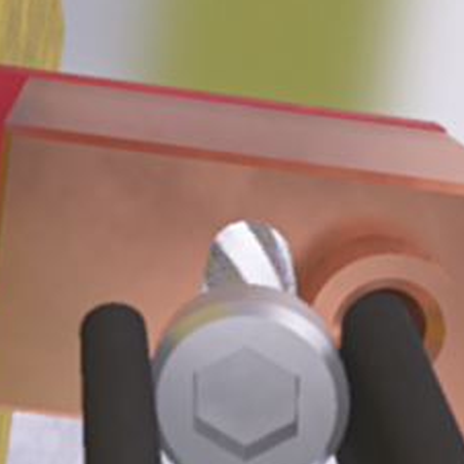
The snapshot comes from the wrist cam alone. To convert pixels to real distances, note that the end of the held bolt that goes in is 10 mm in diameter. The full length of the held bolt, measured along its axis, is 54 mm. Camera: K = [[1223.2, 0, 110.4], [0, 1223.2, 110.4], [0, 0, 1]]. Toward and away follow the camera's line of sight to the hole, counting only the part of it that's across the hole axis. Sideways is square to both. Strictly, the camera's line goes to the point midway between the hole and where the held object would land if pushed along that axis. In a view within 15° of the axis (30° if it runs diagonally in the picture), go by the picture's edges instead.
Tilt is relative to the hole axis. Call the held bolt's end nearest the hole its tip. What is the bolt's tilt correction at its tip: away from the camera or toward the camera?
The tip needs 7° toward the camera.
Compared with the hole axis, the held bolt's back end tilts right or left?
Left
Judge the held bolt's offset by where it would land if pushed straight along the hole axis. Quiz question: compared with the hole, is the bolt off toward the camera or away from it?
Toward it
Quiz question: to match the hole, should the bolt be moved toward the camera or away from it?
Away from it
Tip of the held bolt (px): (248, 260)
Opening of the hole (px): (388, 332)
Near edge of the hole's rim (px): (370, 296)
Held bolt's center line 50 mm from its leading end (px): (246, 389)
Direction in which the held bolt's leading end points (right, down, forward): [0.12, -0.08, 0.99]
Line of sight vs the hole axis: 23°
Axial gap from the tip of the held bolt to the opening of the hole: 17.8 mm
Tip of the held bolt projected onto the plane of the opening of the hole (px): (235, 222)
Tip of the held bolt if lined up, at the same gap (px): (419, 382)
